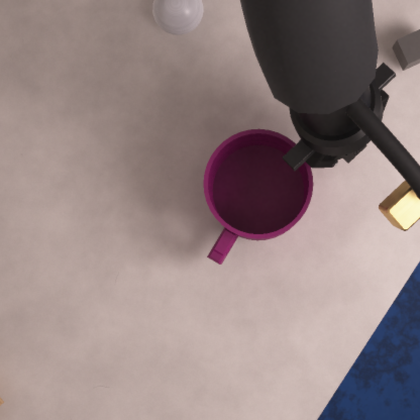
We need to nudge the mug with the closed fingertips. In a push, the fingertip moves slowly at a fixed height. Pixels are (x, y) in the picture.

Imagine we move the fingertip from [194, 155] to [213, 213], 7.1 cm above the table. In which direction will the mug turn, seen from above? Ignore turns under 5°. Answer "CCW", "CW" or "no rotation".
CCW
